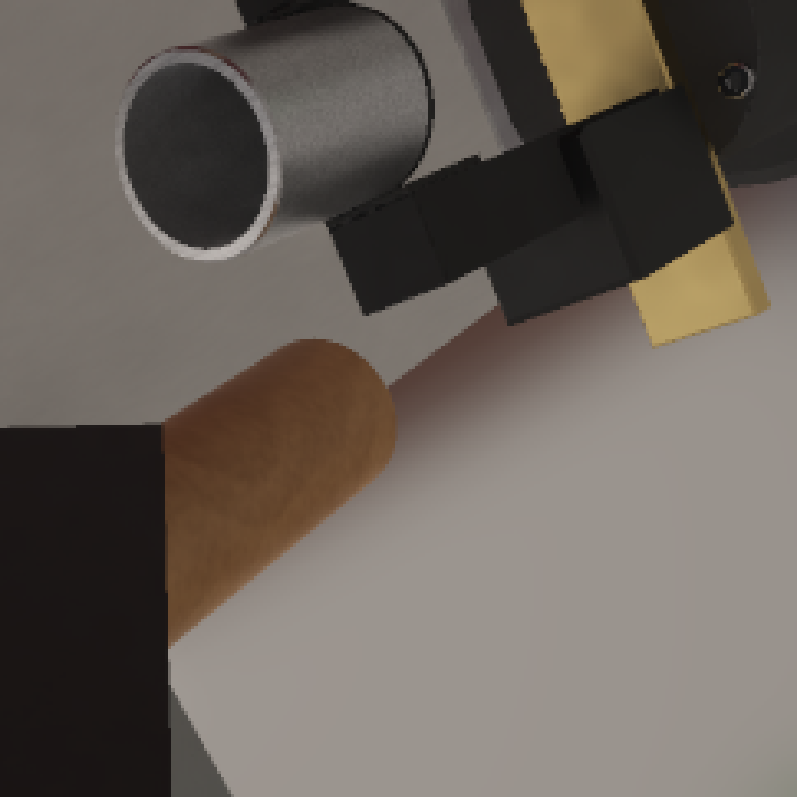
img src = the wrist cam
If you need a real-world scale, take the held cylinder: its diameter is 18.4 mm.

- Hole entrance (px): (193, 158)
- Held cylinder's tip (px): (323, 416)
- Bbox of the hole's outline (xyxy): [123, 62, 268, 249]
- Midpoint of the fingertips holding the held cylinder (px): (64, 589)
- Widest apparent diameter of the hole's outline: 189 px
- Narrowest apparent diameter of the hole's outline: 141 px
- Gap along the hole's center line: 2.3 mm
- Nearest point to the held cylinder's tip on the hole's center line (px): (180, 162)
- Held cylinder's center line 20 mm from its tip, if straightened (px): (215, 477)
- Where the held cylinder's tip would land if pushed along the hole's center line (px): (334, 410)
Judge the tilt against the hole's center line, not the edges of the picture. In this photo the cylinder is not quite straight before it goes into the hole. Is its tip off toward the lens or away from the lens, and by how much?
Away from the lens, 5°
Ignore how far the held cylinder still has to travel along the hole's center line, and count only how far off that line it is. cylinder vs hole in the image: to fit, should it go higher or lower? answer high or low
high
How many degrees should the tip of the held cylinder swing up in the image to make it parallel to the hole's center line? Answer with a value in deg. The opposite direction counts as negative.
-3
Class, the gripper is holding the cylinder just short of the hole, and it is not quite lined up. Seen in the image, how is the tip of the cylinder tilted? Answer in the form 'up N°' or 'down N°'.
up 3°
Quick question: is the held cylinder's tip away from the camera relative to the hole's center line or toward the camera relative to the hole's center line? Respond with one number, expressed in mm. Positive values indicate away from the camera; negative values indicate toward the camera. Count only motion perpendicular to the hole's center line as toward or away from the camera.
-4.7
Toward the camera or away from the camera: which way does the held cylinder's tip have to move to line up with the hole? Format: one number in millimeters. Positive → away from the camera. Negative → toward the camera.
+4.7
